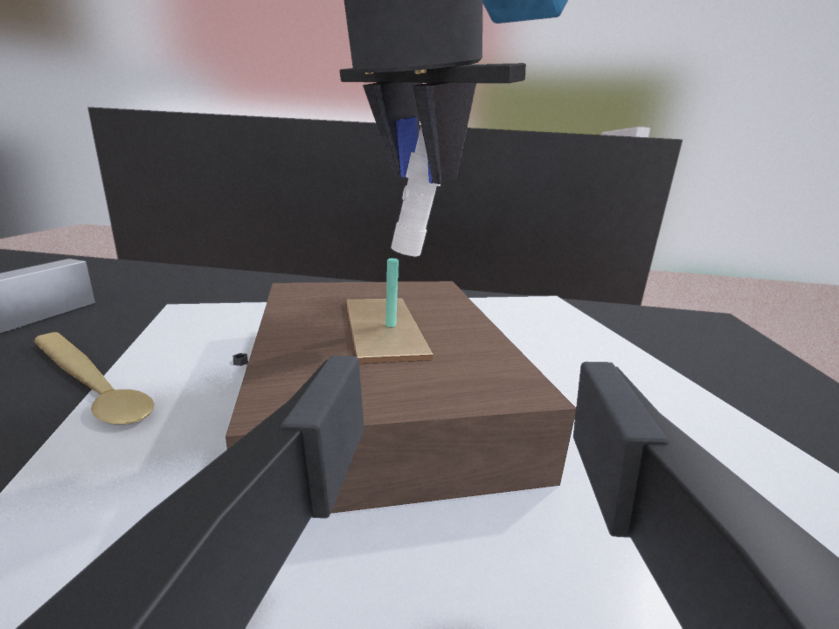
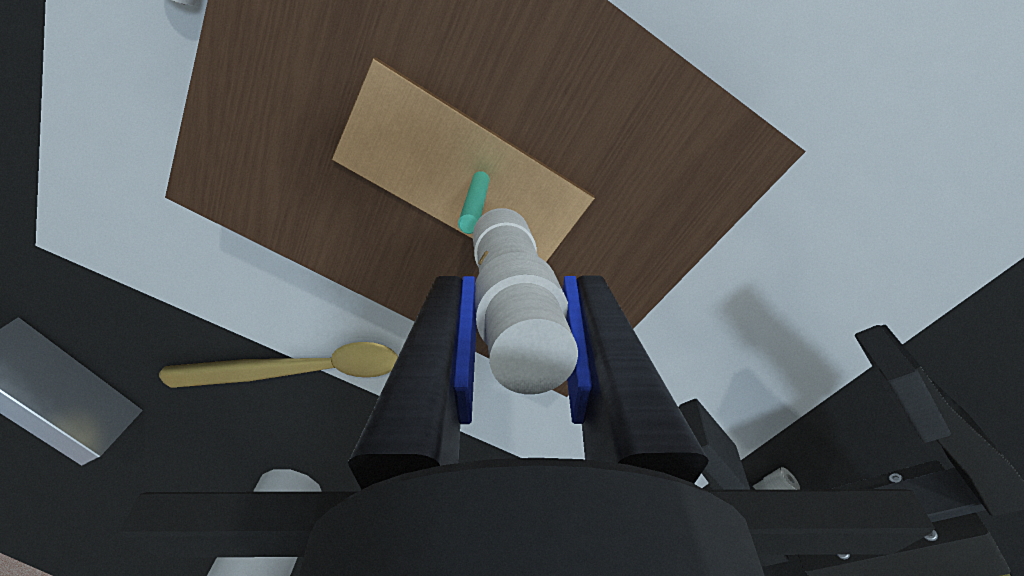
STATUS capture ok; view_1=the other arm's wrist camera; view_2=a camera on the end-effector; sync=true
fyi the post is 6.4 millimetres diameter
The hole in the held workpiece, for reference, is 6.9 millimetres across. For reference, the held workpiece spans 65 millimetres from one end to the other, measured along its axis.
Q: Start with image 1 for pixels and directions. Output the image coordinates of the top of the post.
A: (392, 259)
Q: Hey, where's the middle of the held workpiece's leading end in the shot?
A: (405, 251)
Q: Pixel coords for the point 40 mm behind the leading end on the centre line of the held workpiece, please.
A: (423, 177)
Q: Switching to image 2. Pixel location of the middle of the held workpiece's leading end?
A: (501, 235)
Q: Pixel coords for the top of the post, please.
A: (468, 225)
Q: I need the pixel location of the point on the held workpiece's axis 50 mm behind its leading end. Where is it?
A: (523, 317)
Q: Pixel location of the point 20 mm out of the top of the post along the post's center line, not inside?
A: (459, 256)
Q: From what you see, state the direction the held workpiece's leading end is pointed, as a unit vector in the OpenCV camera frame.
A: [-0.09, -0.43, 0.90]
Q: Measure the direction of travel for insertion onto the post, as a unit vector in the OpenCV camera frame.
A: [0.05, -0.54, 0.84]
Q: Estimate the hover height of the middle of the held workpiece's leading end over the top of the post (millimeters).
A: 6.7 mm
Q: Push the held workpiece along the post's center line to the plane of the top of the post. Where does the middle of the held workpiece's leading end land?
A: (502, 225)
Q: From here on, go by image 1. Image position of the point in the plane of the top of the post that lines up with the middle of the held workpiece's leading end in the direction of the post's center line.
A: (405, 263)
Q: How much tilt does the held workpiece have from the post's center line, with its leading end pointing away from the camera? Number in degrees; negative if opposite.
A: 1
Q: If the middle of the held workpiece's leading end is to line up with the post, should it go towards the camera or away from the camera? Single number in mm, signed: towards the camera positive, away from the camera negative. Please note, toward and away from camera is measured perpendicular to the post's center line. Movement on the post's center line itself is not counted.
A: -7.7
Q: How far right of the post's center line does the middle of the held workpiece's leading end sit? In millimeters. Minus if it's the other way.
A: 6.9
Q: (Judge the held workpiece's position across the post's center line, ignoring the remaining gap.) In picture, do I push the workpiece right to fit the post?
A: No
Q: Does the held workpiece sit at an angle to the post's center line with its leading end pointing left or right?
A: left
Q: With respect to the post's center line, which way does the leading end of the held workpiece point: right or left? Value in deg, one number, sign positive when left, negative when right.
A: 11
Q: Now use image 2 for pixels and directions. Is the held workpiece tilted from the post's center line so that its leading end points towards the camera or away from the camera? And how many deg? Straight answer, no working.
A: away, 9°
